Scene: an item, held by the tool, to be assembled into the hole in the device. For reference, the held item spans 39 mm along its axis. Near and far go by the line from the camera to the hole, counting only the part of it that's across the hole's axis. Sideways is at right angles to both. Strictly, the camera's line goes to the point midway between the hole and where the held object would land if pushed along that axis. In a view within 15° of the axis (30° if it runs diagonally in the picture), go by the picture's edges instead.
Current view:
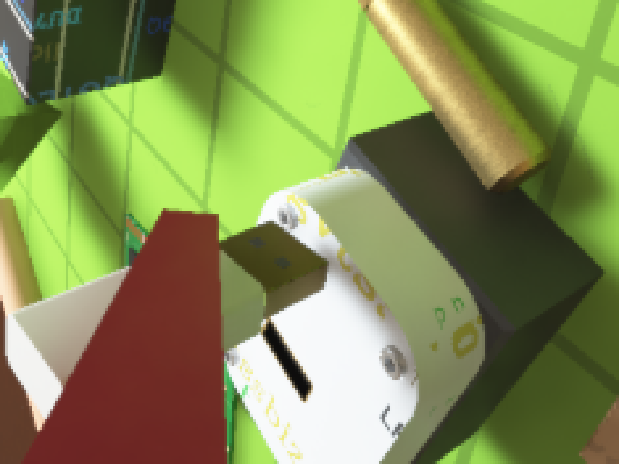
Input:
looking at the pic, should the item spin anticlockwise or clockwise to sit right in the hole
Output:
clockwise
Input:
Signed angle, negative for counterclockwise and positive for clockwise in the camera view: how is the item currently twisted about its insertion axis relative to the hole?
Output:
-19°
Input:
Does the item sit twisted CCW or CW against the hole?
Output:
It sits twisted 19° CCW.
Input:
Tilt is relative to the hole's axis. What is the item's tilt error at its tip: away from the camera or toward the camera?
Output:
The tip is off by 5° away from the camera.
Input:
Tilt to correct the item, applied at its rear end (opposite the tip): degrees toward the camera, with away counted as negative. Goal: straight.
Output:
-5°
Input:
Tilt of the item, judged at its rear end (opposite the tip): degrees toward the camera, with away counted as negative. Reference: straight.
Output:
5°
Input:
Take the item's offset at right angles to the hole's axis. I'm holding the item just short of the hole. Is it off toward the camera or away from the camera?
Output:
It's off toward the camera.
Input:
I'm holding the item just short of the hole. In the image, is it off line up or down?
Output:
up
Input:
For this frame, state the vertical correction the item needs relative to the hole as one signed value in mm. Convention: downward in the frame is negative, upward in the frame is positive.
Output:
-13 mm
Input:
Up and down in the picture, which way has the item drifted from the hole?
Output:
Up
